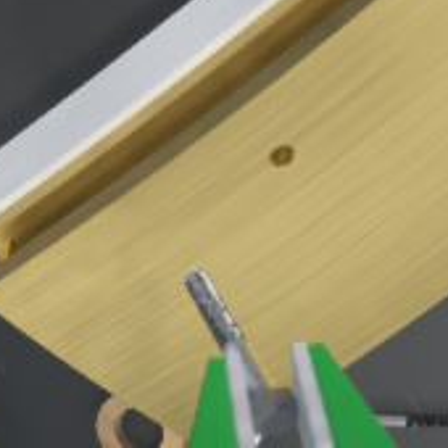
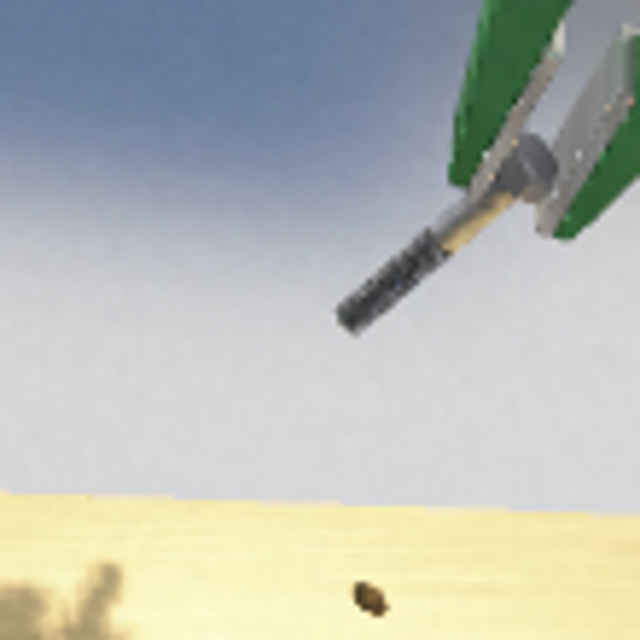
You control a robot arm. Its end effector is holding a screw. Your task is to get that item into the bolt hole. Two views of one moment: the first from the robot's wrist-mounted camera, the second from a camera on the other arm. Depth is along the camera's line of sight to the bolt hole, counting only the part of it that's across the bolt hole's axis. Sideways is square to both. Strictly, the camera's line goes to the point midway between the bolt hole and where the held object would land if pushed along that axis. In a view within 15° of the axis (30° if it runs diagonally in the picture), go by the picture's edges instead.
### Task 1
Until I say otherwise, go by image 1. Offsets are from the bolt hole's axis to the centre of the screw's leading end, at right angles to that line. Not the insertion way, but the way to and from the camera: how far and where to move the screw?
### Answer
6.2 mm farther from the camera
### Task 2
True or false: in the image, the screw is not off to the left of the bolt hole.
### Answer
False
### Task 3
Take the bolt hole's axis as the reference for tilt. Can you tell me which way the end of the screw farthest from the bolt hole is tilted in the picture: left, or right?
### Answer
Right
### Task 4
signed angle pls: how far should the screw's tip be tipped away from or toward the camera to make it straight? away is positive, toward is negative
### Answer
+5°
